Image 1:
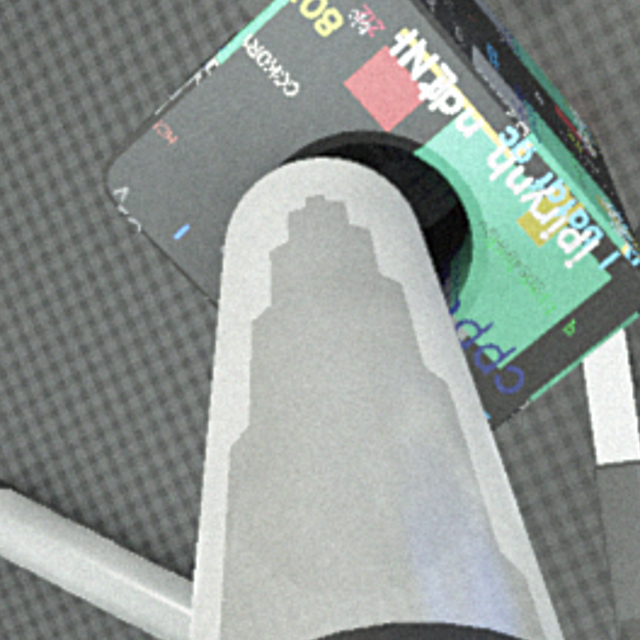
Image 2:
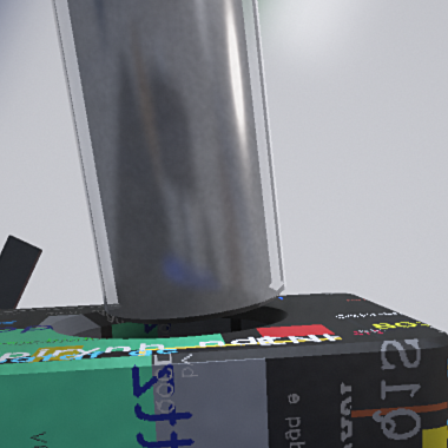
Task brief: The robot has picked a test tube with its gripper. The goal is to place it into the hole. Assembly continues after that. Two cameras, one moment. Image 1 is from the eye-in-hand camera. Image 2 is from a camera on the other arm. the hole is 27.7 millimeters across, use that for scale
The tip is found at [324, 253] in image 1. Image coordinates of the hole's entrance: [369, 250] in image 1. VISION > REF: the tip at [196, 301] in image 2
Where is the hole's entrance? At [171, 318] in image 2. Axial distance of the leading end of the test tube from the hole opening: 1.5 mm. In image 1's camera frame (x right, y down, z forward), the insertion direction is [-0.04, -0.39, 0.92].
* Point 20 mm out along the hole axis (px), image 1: [358, 297]
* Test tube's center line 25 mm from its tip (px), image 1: [332, 316]
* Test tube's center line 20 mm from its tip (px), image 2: [177, 157]
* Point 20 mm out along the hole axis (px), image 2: [162, 167]
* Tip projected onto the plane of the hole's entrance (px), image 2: [197, 312]
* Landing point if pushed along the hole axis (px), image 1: [325, 250]
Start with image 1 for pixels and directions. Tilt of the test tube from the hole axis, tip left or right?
Left
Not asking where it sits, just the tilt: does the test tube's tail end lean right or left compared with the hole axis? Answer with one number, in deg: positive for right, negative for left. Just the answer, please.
6.9
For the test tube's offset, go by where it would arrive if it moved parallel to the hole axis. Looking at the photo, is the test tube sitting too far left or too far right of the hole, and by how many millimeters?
Too far left, 5.5 mm
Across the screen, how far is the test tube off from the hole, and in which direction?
5.5 mm to the left
